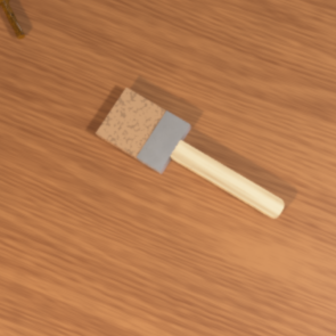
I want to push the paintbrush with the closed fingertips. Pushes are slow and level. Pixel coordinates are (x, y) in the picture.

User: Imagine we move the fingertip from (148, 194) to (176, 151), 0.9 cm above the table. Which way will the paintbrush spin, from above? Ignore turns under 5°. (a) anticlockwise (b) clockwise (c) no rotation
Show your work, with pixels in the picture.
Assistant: In the picture, it goes mostly up.
The center of mass is at (175, 149).
The push's line passes through the center of mass.
Pushing up, through the center of mass, slides it with almost no turn.
Answer: c
